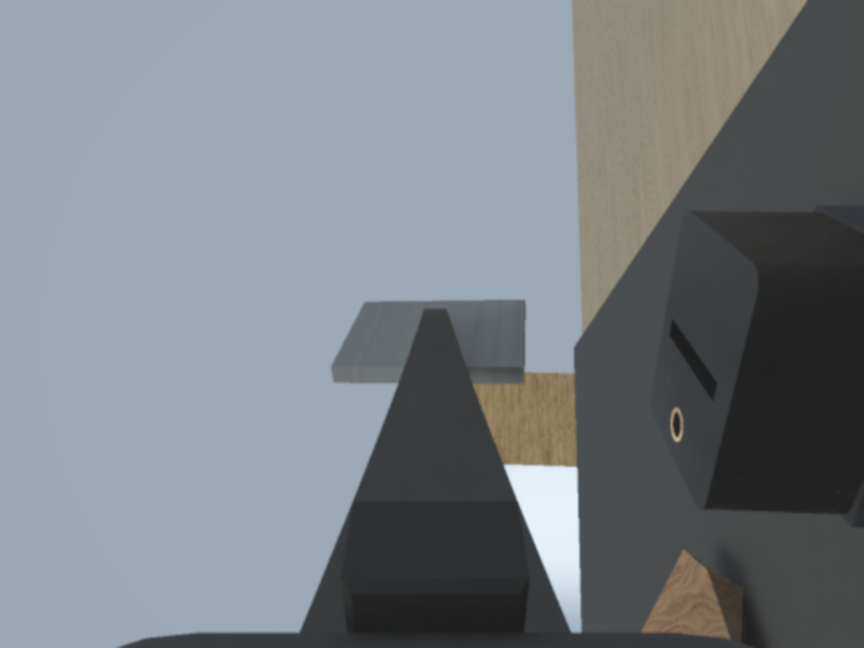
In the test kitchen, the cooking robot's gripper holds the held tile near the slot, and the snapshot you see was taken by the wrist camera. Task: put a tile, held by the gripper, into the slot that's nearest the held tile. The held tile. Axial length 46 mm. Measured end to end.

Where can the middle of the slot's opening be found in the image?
x=690, y=356

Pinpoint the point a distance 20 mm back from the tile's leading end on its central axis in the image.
x=446, y=338

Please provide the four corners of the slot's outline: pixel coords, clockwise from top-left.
x=672, y=318, x=717, y=382, x=713, y=402, x=669, y=335

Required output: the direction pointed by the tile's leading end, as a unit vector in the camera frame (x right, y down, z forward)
[0.99, 0.00, -0.15]

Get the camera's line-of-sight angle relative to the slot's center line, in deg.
70

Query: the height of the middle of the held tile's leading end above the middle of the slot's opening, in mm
43

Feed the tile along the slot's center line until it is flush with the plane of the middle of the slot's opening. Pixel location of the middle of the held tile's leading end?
x=697, y=342

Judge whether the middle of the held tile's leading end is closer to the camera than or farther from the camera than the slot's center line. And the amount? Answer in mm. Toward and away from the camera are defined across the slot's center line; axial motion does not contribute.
4 mm closer

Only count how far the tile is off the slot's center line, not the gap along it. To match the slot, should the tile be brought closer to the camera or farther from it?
Farther

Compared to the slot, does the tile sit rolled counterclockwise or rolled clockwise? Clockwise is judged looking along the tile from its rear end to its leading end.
clockwise

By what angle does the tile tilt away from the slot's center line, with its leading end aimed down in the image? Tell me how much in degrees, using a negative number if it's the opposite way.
-1

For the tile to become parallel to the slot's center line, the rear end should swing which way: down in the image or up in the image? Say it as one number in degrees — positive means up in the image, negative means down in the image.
1

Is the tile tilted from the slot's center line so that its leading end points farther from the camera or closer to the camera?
closer
